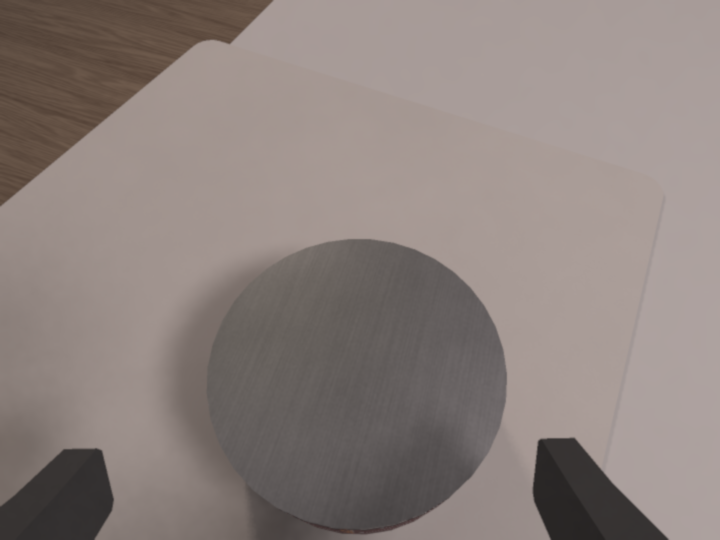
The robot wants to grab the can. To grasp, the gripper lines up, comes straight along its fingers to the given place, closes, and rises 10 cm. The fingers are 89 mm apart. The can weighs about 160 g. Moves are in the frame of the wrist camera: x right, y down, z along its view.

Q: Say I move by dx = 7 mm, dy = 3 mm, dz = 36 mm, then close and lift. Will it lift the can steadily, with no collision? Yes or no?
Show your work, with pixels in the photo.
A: Open fingertips: [201, 431] and [512, 424]
Their height above the table: 24 mm
Way in: clear.
The fingers overlap it by 26 mm from their tips.
Width at the pads: 80 mm
Once gripped, the pads press on it about 15° from head-on.
Weight: about 160 g
Center of mass: [357, 378]
The pads can hold that.
Answer: Yes

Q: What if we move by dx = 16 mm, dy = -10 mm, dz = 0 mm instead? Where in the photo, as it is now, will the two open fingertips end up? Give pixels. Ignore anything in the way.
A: [184, 426] and [611, 416]

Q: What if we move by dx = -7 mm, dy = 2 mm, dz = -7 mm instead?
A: [56, 498] and [514, 488]

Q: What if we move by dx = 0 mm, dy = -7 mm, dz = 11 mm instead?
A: [133, 425] and [517, 416]

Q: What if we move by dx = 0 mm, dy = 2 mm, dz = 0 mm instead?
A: [108, 482] and [535, 473]

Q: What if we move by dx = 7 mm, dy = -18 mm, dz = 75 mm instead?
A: [237, 335] and [475, 329]

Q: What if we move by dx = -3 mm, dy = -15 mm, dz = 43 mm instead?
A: [178, 361] and [471, 354]
